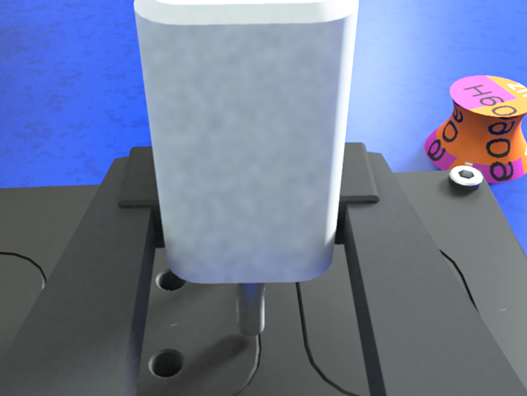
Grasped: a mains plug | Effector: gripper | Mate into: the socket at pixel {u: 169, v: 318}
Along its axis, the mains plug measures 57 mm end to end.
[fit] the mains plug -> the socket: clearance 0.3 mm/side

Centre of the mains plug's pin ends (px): (250, 286)
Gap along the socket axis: 1.5 mm
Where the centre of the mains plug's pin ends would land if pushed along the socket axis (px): (250, 292)

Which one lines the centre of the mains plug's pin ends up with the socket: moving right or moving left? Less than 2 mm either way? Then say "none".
Left

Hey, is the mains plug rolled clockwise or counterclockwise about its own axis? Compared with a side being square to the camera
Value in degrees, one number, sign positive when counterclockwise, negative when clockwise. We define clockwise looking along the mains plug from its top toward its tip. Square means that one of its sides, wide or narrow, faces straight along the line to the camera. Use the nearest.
0.2

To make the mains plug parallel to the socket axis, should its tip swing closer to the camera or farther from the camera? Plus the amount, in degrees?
0.5° closer

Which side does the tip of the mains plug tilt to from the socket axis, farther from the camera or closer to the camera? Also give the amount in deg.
0.5° farther

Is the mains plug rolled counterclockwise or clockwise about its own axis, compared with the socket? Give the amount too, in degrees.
1.9° clockwise

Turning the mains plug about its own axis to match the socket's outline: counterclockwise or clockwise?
Counterclockwise

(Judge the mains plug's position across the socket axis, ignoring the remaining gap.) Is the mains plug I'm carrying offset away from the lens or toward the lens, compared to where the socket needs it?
It's offset away from the lens.
